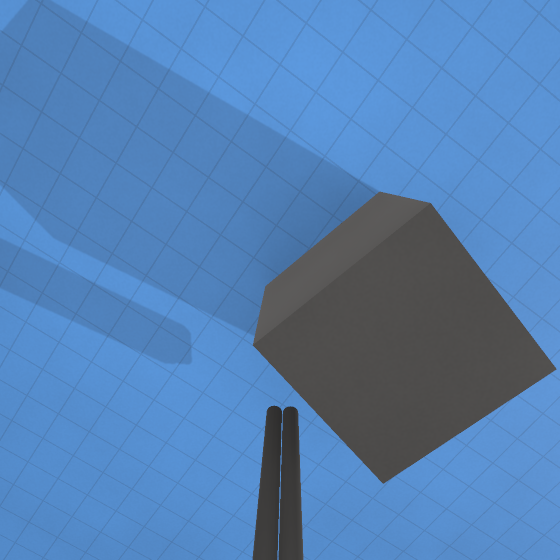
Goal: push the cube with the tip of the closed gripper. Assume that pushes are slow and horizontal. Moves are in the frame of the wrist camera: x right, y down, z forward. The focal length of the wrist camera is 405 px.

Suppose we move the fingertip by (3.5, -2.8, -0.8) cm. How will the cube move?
It slides, and turns counterclockwise by about 40° (seen from above).
